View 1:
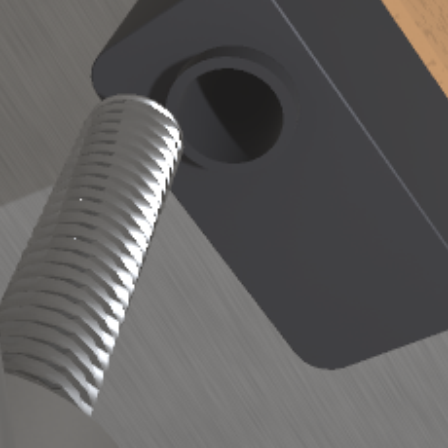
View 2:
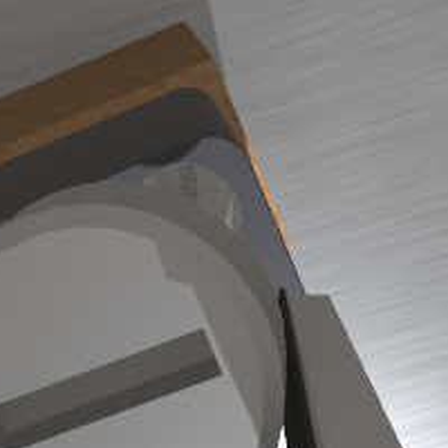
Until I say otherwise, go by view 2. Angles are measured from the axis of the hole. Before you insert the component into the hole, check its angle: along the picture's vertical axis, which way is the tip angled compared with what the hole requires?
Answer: Down
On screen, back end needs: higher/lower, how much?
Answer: Lower, 2°
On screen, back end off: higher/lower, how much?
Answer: Higher, 2°
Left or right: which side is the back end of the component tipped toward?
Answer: Left
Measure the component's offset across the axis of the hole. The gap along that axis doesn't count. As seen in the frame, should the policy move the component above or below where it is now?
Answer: Below
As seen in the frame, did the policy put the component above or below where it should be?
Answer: Above
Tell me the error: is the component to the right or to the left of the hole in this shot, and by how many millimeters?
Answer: To the right, 3.1 millimeters
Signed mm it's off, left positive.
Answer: -3.1 mm
